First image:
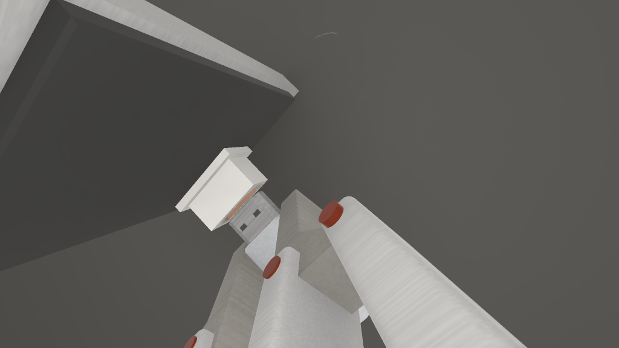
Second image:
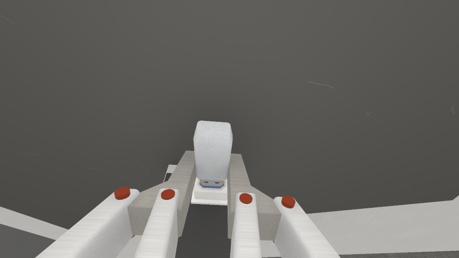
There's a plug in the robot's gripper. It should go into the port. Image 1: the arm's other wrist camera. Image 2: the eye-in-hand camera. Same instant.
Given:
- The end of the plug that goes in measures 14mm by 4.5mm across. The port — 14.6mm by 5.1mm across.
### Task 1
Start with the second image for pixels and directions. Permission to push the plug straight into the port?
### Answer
Yes. It's lined up and straight, so push it straight in.
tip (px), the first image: [243, 207]
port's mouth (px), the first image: [240, 204]
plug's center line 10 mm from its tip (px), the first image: [266, 232]
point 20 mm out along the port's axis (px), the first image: [287, 254]
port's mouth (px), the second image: [211, 184]
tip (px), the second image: [211, 182]
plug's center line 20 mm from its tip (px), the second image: [212, 162]
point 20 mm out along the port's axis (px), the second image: [212, 164]
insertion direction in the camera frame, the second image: [-0.09, 0.72, 0.69]
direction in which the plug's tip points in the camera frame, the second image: [-0.09, 0.72, 0.69]
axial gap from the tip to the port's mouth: 1.3 mm
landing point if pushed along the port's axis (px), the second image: [211, 183]
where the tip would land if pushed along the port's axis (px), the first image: [240, 204]
